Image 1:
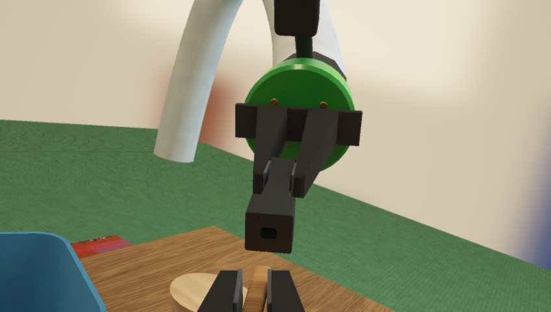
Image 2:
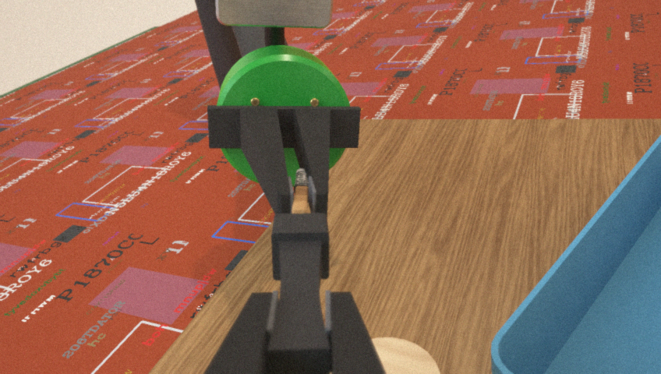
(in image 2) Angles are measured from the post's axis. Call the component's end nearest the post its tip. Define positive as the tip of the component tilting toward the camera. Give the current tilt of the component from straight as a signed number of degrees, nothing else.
2
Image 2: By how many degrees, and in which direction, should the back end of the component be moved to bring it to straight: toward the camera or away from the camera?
2°, toward the camera
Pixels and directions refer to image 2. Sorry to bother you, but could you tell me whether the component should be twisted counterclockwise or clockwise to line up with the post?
Clockwise
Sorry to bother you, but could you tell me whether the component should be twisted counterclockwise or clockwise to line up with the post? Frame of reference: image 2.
Clockwise
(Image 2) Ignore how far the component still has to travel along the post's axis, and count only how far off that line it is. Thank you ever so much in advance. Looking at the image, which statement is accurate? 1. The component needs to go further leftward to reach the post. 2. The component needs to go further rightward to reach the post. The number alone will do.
1
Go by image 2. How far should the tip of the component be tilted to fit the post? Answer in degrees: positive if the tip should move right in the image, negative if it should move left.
+2°
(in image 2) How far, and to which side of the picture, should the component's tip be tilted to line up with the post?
2° to the right
